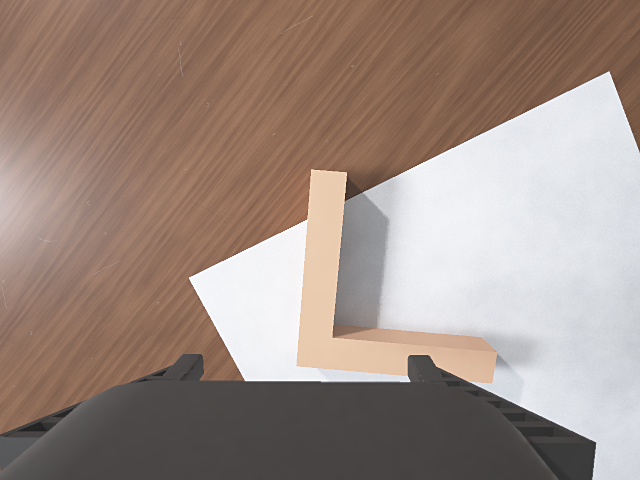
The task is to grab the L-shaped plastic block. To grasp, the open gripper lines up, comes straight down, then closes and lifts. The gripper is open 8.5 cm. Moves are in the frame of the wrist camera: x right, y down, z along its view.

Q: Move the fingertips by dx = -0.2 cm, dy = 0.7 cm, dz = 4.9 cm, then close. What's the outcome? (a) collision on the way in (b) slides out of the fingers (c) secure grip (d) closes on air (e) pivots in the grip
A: d

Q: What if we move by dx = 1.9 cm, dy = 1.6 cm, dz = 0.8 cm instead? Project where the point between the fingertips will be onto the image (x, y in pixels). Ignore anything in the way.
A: (348, 394)

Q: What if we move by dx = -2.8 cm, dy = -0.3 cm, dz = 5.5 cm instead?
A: (260, 324)

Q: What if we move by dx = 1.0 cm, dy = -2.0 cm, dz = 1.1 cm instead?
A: (327, 311)

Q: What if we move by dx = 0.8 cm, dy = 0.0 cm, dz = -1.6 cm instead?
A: (324, 380)
